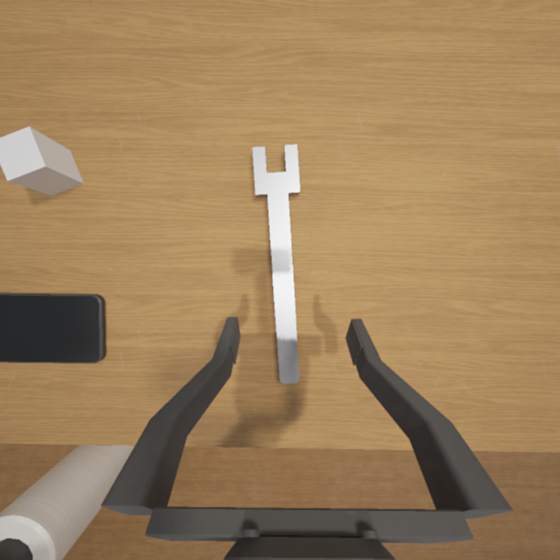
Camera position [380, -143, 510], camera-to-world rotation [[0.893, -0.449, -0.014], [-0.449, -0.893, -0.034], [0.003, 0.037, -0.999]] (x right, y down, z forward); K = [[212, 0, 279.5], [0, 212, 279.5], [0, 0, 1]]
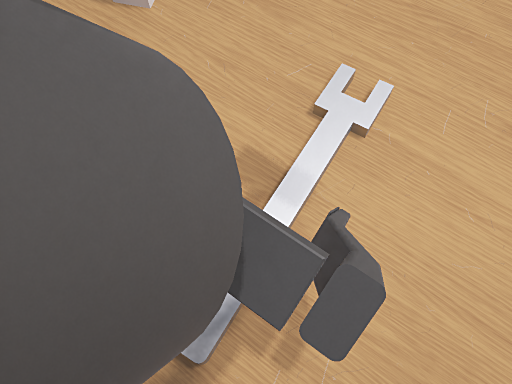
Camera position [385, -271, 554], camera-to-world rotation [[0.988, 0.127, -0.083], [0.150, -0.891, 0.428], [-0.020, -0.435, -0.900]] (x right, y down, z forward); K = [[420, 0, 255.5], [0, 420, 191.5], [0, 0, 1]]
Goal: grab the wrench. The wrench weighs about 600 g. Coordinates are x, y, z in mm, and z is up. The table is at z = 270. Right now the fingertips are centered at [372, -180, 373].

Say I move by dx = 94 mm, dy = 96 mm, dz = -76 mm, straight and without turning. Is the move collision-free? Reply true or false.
true

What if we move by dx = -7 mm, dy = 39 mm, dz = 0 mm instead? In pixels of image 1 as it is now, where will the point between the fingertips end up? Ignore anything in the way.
[256, 279]

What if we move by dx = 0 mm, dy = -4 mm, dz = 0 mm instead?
[296, 333]

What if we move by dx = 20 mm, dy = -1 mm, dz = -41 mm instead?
[311, 306]

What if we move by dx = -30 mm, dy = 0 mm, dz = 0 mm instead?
[252, 348]

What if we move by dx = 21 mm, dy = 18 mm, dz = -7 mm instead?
[308, 288]

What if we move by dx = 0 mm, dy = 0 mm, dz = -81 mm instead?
[288, 307]

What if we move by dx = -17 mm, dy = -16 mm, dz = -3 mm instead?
[281, 359]

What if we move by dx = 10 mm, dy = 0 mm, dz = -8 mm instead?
[306, 318]
